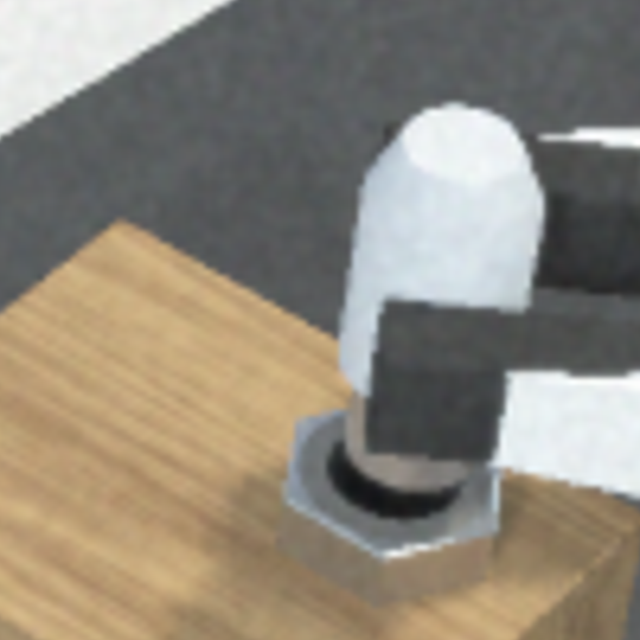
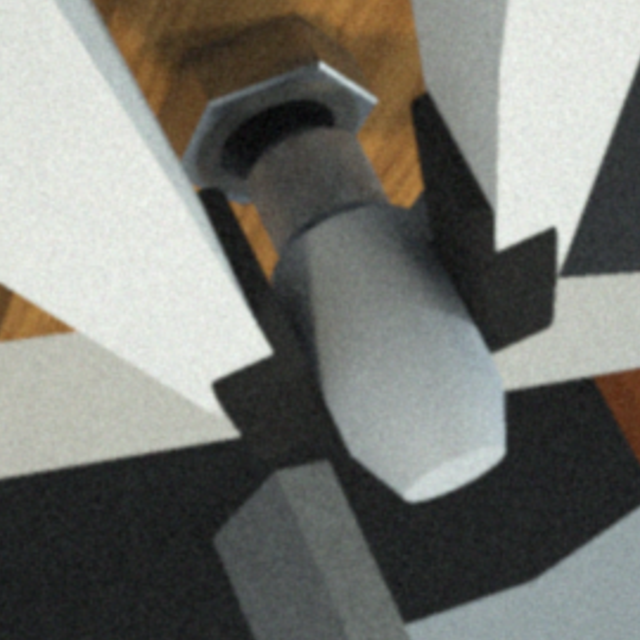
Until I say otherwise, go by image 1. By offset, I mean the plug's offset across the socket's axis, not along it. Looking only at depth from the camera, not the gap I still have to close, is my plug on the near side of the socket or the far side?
It's on the near side.
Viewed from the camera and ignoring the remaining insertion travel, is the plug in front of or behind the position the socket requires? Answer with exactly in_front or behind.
in_front
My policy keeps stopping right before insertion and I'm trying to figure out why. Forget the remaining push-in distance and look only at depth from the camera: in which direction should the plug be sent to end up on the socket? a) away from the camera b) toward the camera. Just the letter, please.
a
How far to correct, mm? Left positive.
1 mm
